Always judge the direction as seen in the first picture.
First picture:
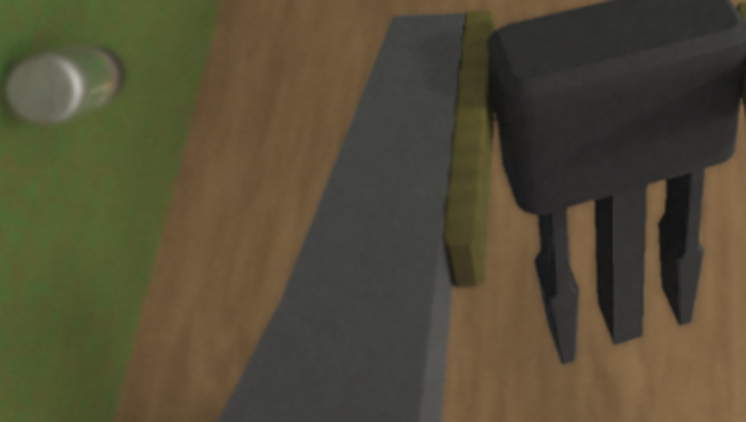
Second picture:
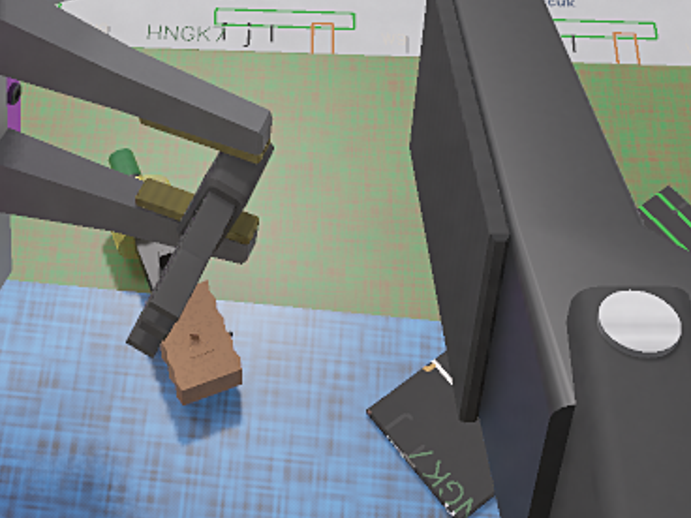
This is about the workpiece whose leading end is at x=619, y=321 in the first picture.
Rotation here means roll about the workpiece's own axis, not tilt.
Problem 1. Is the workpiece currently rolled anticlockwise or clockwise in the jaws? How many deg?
17 degrees anticlockwise
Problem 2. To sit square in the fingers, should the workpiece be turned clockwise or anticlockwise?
clockwise
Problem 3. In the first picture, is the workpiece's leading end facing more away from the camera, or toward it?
away
